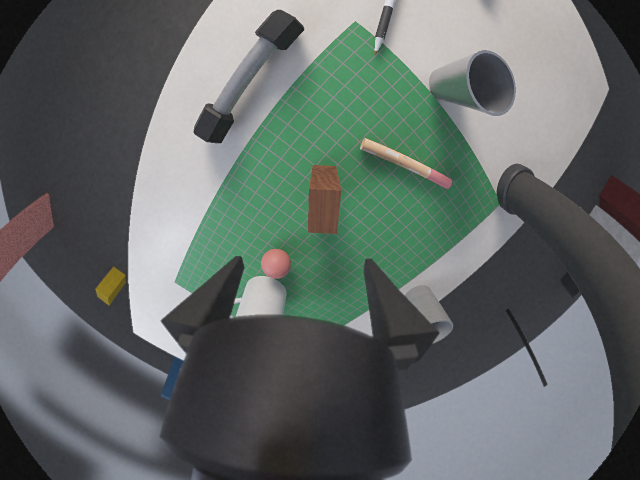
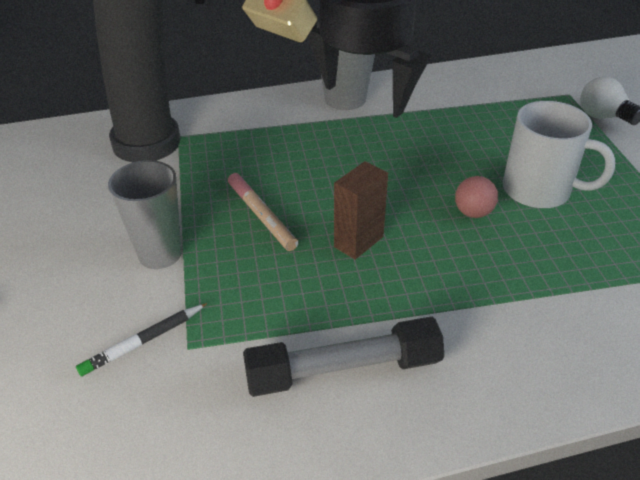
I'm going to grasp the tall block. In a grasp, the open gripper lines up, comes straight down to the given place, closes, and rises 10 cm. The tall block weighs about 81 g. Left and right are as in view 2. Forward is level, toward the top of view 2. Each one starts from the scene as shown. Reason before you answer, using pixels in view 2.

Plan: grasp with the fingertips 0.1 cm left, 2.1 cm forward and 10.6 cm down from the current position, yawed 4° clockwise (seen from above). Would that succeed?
Open fingertips: (332, 167) and (384, 196)
Their height above the table: 8.6 cm
Way in: clear.
The fingers overlap it by 0.4 cm from their tips.
Width at the pads: 3.0 cm
Once gripped, the pads press on it head-on.
Weight: about 81 g
Center of mass: (360, 211), 0.4 cm horizontally from the middle of where it's gripped
The pads can hold that.
Answer: Yes

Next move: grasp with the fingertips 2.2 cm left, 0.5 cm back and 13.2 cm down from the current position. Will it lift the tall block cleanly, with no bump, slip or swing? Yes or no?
Open fingertips: (311, 203) and (365, 232)
Their height above the table: 6.0 cm
Way in: clear.
Between the pads: nothing. They close 0.7 cm to the side of it.
Answer: No
